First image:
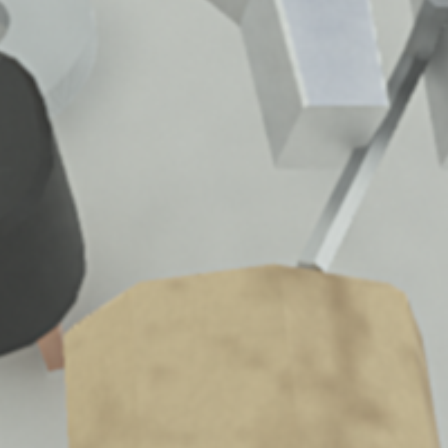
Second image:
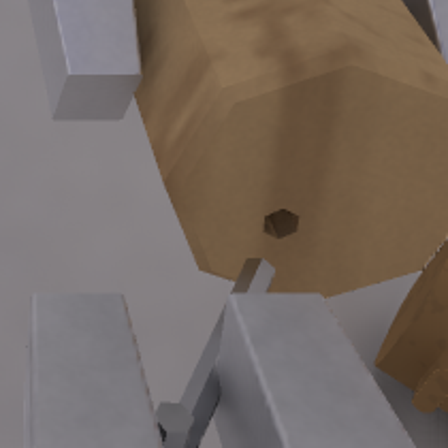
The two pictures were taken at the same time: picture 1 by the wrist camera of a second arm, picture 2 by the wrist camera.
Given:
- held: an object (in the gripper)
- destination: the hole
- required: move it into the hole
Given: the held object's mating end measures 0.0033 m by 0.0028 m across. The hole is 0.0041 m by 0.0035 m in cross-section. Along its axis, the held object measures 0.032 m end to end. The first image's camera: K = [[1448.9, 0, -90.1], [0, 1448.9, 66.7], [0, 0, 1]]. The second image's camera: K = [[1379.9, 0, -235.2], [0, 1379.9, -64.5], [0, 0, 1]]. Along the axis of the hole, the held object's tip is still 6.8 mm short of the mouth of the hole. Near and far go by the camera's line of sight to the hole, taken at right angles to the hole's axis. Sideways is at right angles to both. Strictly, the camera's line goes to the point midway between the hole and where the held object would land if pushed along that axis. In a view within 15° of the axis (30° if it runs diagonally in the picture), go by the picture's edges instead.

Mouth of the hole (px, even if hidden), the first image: (277, 338)
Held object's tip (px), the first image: (310, 271)
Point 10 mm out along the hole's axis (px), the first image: (266, 241)
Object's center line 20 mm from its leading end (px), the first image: (382, 123)
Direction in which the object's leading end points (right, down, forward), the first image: [-0.52, 0.71, -0.48]
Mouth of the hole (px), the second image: (281, 224)
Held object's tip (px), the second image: (260, 267)
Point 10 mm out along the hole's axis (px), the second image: (309, 289)
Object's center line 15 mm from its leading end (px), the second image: (212, 372)
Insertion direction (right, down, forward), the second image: [0.05, -0.46, 0.89]
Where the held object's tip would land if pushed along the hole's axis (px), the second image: (242, 224)
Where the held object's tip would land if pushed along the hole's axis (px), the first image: (318, 338)
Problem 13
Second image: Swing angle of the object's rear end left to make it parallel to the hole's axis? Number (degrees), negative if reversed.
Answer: -30
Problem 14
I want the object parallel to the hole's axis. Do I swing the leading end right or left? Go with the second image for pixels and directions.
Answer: Left
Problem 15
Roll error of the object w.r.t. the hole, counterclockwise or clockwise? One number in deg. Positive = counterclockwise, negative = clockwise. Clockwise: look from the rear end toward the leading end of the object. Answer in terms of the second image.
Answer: -3
